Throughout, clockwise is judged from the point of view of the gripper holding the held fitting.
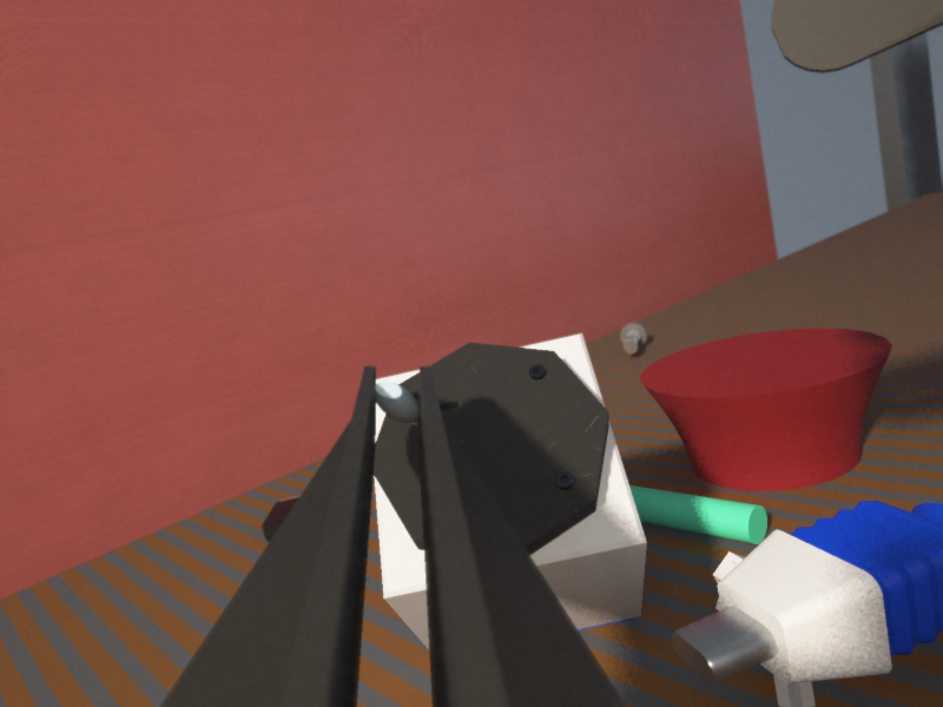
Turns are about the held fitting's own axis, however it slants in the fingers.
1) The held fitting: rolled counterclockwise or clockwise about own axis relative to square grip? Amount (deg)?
Clockwise, 21°
